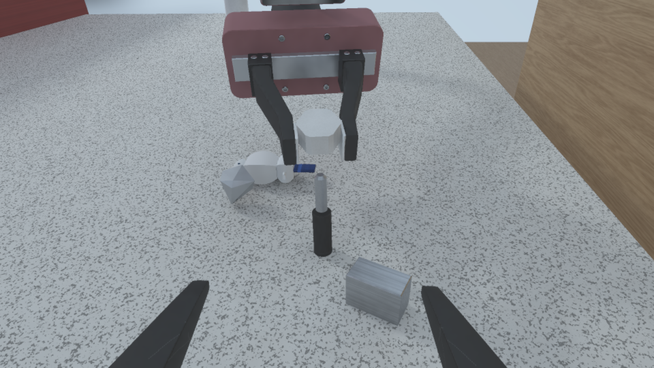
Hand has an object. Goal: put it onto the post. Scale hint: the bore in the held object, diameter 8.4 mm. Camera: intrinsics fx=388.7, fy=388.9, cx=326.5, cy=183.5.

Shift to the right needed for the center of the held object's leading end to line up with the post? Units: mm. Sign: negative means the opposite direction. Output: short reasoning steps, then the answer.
Bottom at x=319, y=140, post at x=320, y=174
Gap along the axis ≈ 24.1 mm
Pushed straight on, it lands at x=320, y=174
Its miss has a component of 0.0 px to the left
Scale that way ≈ 1.56 px/mm
Offset = 0.0 / 1.56 = 0.0 mm
Answer: 0.0

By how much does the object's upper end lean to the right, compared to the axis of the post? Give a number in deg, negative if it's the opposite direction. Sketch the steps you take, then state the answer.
Bottom at x=319, y=140
10 mm back along its center line: x=318, y=128
If it were straight, that would be at x=318, y=125
The difference has a component of 0.0 px to the right
At about 1.69 px/mm, that's 0.0 / 1.69 = 0.0 mm
Its upper end leans asin(0.0 / 10) = 0° that way
Answer: 0

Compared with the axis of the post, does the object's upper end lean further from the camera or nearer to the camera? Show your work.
Bottom at x=319, y=140
10 mm back along its center line: x=318, y=128
If it were straight, that would be at x=318, y=125
The difference has a component of 2.2 px nearer to the camera
At about 0.7 px/mm, that's 2.2 / 0.7 = 3.1 mm
Its upper end leans asin(3.1 / 10) = 18° that way, so its bottom points further from the camera
Answer: nearer
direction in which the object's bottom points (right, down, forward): [0.01, 0.63, 0.77]
